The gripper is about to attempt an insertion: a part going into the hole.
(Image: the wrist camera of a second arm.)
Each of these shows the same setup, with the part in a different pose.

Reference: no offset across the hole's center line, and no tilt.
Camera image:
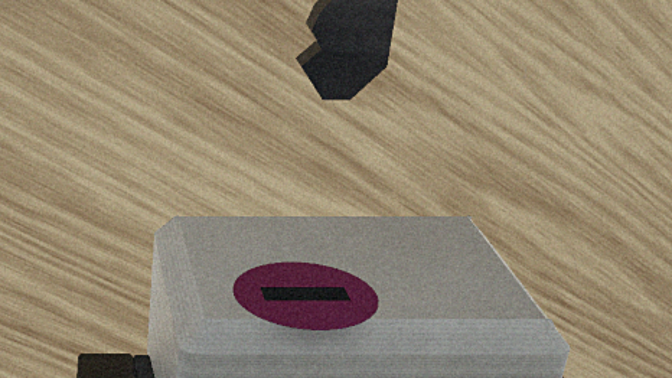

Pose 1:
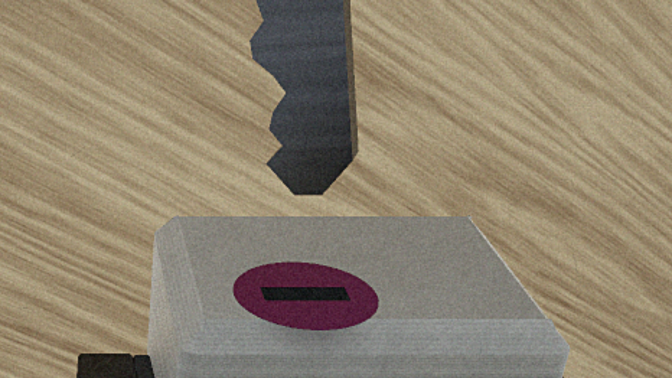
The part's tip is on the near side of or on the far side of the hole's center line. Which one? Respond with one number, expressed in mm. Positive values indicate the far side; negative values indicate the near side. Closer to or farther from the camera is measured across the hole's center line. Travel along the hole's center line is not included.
-6

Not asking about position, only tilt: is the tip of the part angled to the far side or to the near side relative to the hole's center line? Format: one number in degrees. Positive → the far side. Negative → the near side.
-2

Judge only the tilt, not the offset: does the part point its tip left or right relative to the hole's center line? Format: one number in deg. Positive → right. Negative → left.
11

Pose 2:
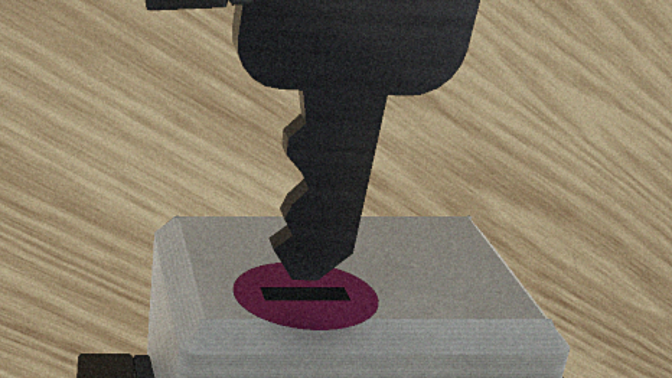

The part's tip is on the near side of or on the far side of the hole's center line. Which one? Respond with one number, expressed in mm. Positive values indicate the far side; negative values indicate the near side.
-2

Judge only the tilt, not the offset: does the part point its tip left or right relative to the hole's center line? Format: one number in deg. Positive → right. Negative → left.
-3

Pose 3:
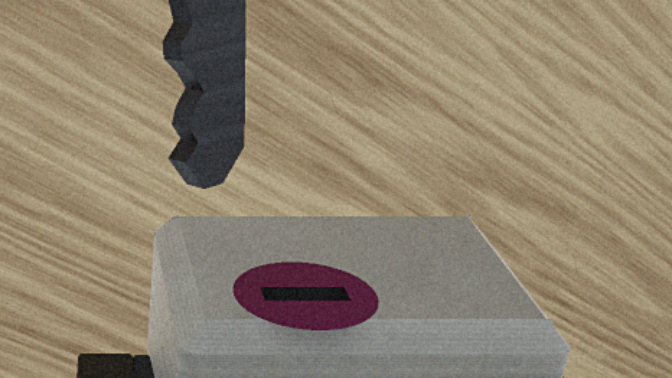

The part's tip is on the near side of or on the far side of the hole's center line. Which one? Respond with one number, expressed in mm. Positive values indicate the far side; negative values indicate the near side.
1

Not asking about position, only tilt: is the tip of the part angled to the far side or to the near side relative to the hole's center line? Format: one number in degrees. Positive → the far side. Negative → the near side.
-6

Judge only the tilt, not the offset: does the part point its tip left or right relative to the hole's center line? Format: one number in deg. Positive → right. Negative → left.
5

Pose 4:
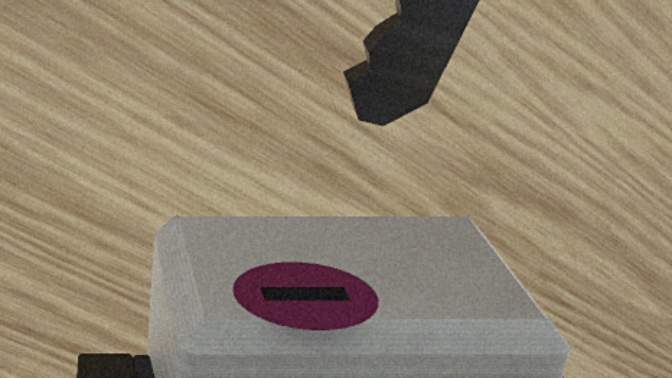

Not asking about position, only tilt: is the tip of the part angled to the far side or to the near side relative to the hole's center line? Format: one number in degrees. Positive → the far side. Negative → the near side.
3

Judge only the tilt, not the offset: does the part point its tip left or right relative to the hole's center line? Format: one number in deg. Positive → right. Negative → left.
-15

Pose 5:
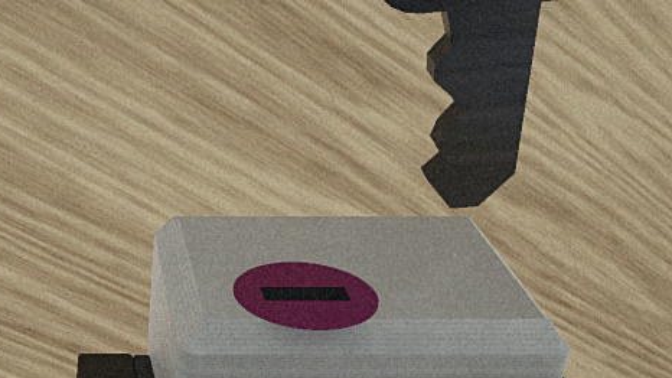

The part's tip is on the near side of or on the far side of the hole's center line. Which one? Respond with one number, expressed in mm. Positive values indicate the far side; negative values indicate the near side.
0

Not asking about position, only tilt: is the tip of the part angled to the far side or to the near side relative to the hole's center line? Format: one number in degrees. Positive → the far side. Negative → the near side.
6

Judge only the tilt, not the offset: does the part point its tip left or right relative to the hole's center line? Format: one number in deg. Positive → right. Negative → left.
4

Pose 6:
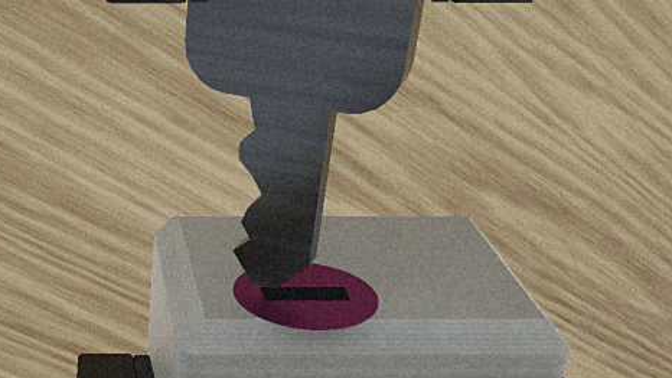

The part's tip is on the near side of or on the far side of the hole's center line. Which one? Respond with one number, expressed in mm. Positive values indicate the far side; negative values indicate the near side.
-1

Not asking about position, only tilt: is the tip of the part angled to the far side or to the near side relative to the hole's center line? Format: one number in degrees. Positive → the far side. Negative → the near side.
0

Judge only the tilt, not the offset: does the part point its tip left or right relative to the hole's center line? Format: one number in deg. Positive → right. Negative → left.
0
